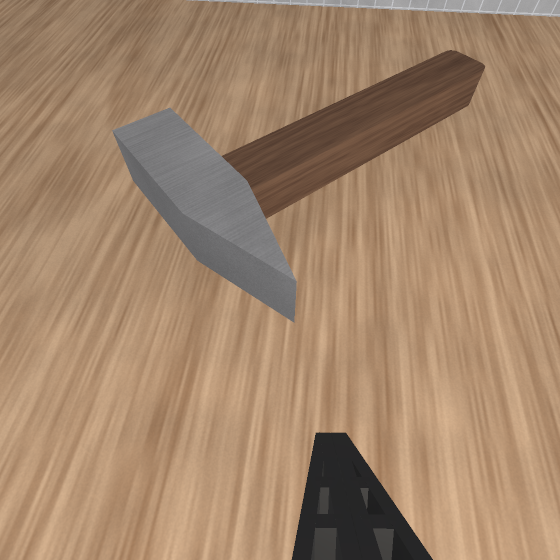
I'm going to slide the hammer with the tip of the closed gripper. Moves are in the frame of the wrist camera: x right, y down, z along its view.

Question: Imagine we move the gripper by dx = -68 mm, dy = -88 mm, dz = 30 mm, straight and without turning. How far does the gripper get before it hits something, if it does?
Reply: All the way

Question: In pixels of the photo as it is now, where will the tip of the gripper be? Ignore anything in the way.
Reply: (141, 174)

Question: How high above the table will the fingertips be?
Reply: 45 mm
